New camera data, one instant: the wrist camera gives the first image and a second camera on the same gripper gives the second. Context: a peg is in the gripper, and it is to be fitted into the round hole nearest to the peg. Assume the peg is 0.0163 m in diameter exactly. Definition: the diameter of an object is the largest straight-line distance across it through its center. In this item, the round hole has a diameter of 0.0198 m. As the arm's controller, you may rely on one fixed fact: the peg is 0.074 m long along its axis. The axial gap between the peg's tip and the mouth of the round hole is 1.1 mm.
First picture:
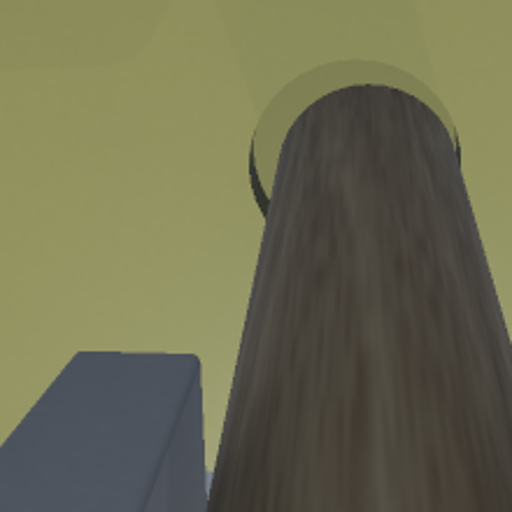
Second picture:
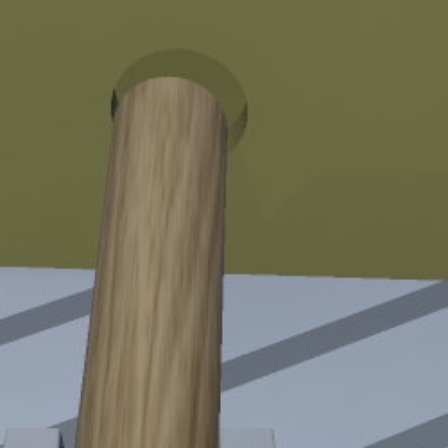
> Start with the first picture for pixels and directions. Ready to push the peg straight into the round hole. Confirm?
Yes. It's lined up and straight, so guide it straight in.
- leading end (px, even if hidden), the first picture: [366, 167]
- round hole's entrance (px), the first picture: [354, 166]
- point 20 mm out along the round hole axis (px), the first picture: [356, 238]
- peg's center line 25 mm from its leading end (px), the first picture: [370, 264]
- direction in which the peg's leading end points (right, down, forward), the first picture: [0.05, -0.42, 0.90]
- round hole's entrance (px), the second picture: [179, 114]
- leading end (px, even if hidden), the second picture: [171, 120]
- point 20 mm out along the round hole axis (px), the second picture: [172, 211]
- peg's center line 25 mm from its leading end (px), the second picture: [162, 244]
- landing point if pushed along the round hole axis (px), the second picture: [171, 115]
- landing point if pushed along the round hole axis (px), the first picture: [366, 164]

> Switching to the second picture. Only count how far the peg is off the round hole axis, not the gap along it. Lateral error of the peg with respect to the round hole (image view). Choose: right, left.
Left

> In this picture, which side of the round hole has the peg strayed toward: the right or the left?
It has strayed toward the left.
